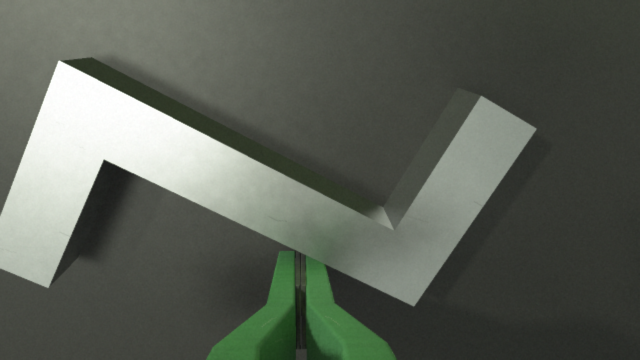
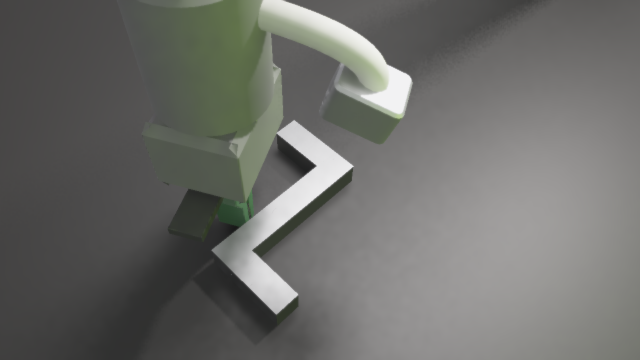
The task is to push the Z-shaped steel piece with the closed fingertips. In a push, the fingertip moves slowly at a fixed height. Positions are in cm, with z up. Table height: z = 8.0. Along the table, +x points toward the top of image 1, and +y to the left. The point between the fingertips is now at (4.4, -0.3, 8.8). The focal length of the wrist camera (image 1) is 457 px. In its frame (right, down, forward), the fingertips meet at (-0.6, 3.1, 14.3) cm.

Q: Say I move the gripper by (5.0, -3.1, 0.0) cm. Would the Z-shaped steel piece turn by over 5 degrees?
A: Yes
